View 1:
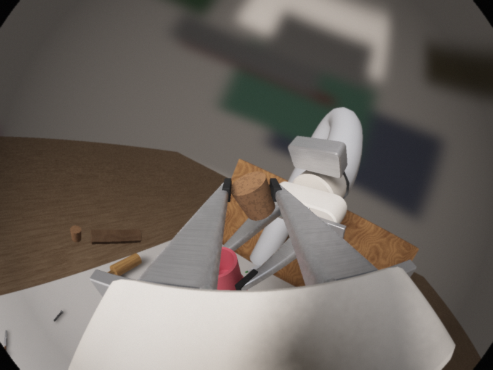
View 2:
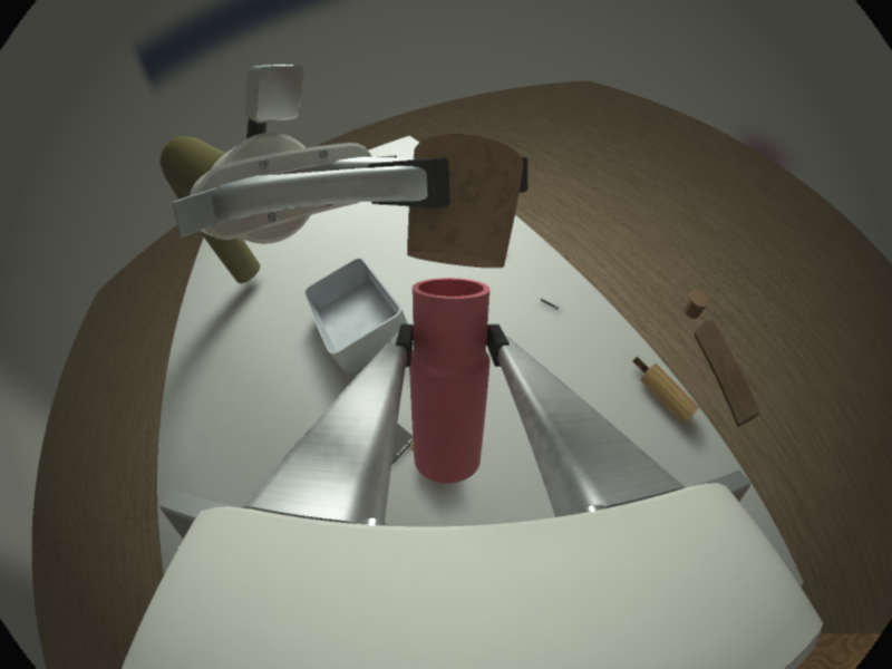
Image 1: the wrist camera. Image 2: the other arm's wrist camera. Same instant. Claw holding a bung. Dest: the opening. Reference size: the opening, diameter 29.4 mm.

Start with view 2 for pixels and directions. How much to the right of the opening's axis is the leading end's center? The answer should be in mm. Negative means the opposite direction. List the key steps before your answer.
Leading end at (455, 260), opening at (451, 286)
Gap along the axis ≈ 22.0 mm
Pushed straight in, it lands at (453, 336)
Its miss has a component of 3.4 px right
Scale that way ≈ 2.74 px/mm
Offset = 3.4 / 2.74 = 1.2 mm
Answer: 1.2

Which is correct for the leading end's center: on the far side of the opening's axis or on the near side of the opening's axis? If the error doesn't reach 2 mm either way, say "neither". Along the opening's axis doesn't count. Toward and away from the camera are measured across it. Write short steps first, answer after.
View 2: leading end at (455, 260), opening at (451, 286)
View 1: leading end at (260, 209), opening at (216, 261)
Let g be the gap along the axis, d the offset away from view 2's camera, and s the offset to the right in view 2
s ≈ 1.3 mm
In view 2 it looks 7.0 mm out along the axis: 0.97 g + 0.26 d = 7.0
In view 1 it looks 50.6 mm across the axis (right is positive): -0.94 d - 0.34 s = 50.6
Solving: g = 21.8 mm, d = -54.3 mm
Answer: Near side

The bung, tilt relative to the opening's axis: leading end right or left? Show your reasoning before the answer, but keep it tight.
Leading end at (455, 260)
20 mm back along its center line: (464, 190)
If it were straight, that would be at (457, 185)
The difference has a component of 7.8 px right
At about 3.78 px/mm, that's 7.8 / 3.78 = 2.1 mm
Its rear end leans asin(2.1 / 20) = 6° that way, so its leading end points left
Answer: Left

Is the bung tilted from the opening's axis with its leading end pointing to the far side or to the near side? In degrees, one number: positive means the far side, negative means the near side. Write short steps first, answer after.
If it were straight, the bung would be seen about 79° from end-on
It's seen about 96° from end-on
Its rear end leans 96 - 79 = 17° to the far side, so its leading end points to the near side
Answer: -17
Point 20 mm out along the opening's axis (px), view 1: (209, 243)
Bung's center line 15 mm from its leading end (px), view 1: (254, 196)
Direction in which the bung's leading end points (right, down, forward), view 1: [0.40, 0.78, 0.48]
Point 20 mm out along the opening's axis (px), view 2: (452, 242)
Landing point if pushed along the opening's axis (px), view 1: (262, 229)

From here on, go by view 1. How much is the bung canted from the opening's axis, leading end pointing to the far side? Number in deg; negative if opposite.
4

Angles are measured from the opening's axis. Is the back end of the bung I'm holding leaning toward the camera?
Yes.
